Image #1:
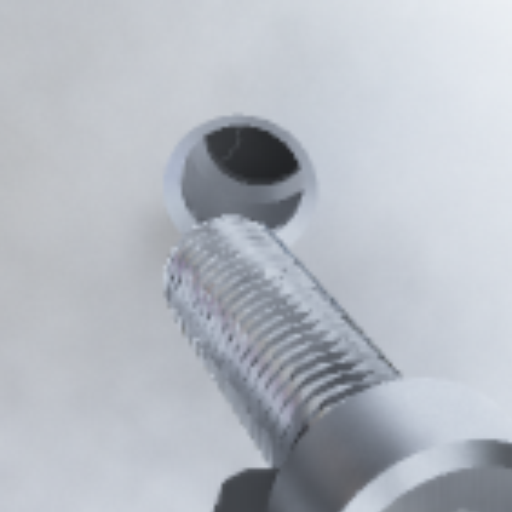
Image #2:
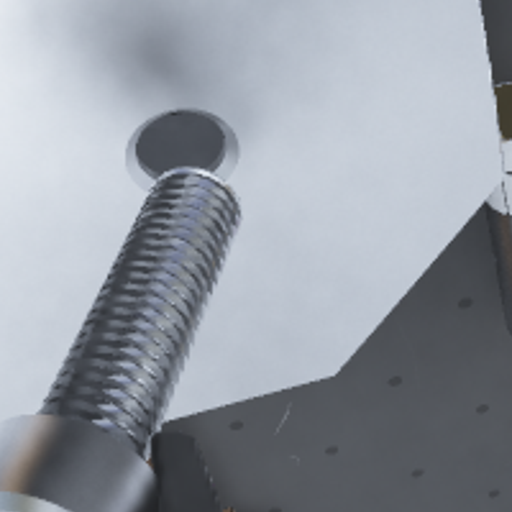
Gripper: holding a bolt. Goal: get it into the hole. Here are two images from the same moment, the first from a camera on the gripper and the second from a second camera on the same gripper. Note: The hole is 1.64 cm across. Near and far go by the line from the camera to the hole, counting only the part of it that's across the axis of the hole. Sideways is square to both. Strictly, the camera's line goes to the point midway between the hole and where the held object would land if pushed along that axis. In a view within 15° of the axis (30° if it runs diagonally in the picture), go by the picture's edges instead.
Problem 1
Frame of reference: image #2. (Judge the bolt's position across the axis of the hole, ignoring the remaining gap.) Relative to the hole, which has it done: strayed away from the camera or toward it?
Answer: toward
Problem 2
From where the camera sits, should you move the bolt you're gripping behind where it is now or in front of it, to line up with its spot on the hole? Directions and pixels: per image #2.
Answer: Behind
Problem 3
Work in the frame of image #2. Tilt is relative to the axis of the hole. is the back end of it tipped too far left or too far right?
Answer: left
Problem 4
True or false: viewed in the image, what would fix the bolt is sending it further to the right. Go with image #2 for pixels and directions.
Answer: False
